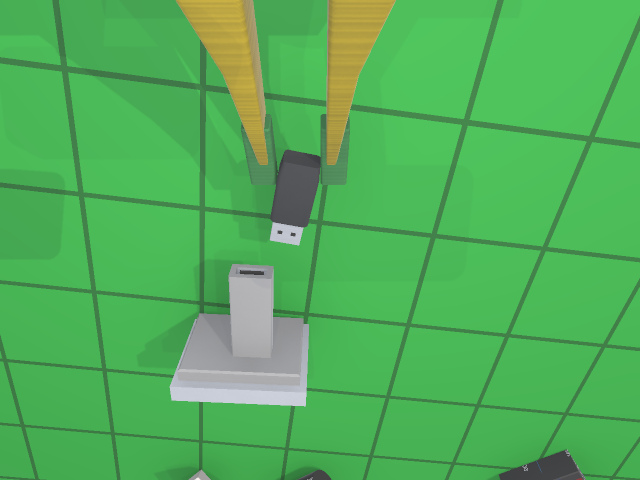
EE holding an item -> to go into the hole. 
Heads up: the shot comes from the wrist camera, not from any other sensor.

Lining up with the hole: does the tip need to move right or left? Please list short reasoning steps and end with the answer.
Tip at (284, 239), hole at (251, 271)
Gap along the axis ≈ 11.5 mm
Pushed straight in, it lands at (284, 263)
Its miss has a component of 32.8 px right
Scale that way ≈ 2.46 px/mm
Offset = 32.8 / 2.46 = 13.3 mm
Final answer: Left
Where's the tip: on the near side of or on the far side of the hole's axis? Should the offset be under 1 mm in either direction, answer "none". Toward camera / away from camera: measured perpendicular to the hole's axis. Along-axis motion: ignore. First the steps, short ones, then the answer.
Tip at (284, 239), hole at (251, 271)
Gap along the axis ≈ 11.5 mm
Pushed straight in, it lands at (284, 263)
Its miss has a component of 7.6 px to the far side
Scale that way ≈ 1.33 px/mm
Offset = 7.6 / 1.33 = 5.7 mm
Final answer: Far side
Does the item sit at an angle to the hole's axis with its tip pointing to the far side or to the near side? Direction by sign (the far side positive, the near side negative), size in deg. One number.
16
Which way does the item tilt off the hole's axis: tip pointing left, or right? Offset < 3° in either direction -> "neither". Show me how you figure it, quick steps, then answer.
Tip at (284, 239)
30 mm back along its center line: (297, 181)
If it were straight, that would be at (286, 169)
The difference has a component of 10.0 px right
At about 2.74 px/mm, that's 10.0 / 2.74 = 3.6 mm
Its tail end leans asin(3.6 / 30) = 7° that way, so its tip points left
Final answer: Left
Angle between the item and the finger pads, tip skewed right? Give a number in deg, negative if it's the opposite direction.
-12
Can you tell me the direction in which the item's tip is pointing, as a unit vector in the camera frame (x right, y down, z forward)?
[-0.20, 0.70, 0.69]
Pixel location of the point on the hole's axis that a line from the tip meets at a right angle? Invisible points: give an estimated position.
(251, 246)
